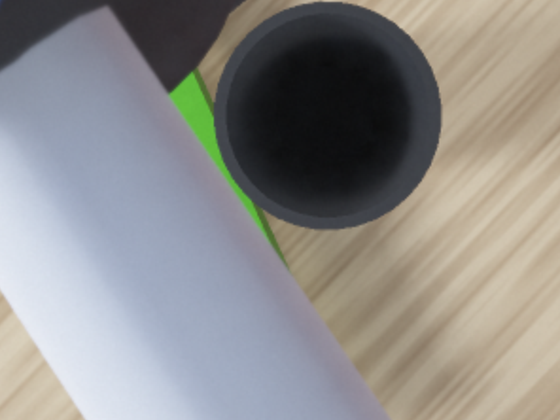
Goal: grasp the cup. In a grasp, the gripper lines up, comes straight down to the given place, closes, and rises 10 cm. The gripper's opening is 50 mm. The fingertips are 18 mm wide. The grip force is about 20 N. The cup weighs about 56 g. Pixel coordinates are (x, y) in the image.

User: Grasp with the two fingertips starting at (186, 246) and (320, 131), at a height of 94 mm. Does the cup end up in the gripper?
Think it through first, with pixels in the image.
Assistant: Way in: clear.
The fingers overlap it by 5 mm from their tips.
Width at the pads: 6 mm
Once gripped, the pads press on it about 5° from head-on.
Weight: about 56 g
Center of mass: (325, 115), 30 mm horizontally from the middle of where it's gripped
The pads can hold that.
Answer: Yes.
